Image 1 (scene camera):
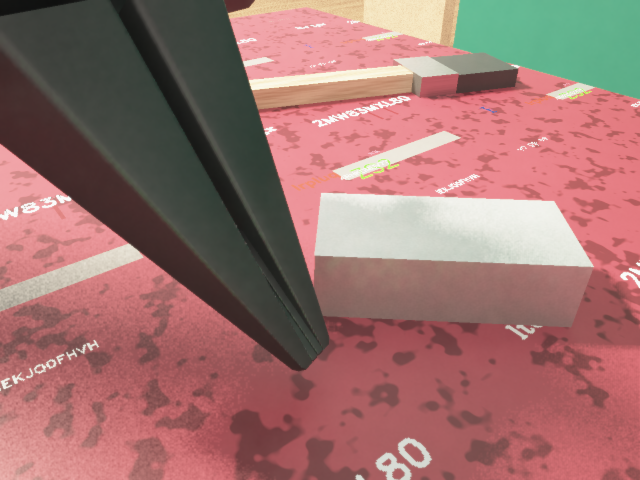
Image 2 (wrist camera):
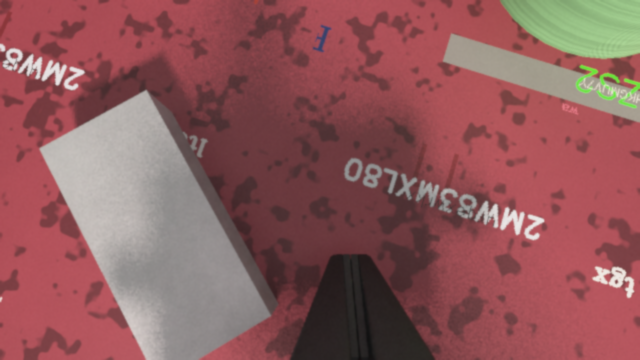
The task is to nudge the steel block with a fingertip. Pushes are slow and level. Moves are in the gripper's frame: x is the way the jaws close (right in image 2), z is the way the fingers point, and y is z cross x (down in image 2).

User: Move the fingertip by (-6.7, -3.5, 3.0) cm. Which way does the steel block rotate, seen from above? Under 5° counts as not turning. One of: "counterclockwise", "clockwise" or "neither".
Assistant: counterclockwise
